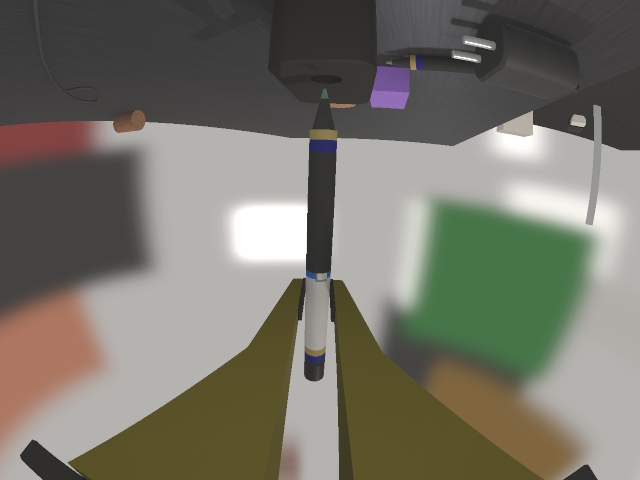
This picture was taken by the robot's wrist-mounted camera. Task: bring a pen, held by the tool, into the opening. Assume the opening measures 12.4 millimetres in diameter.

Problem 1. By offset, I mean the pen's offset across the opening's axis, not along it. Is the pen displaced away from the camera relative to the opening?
No
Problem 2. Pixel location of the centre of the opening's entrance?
[326, 79]
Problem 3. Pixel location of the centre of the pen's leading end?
[324, 88]
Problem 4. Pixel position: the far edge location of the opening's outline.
[326, 83]
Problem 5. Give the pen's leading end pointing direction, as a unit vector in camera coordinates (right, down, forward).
[0.03, -0.97, -0.25]
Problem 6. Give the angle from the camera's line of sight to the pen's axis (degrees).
75°
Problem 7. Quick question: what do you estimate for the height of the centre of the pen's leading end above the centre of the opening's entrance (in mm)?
5.3 mm
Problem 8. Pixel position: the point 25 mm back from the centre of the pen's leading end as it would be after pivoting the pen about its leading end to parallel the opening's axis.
[322, 154]
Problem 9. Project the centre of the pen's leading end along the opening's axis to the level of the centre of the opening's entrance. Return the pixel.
[325, 75]
